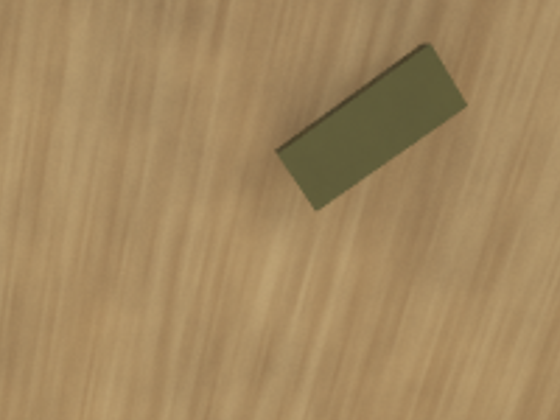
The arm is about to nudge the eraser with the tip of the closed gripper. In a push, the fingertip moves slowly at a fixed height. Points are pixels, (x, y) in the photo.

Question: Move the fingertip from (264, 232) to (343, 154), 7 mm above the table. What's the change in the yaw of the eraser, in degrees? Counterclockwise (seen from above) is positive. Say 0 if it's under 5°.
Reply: 0
